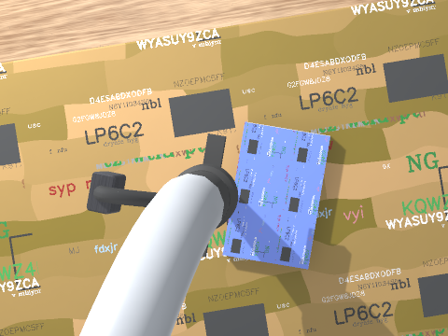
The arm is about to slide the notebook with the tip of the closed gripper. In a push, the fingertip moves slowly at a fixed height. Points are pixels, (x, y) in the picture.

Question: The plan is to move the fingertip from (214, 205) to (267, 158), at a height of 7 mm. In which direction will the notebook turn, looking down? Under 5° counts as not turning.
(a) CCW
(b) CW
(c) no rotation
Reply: b
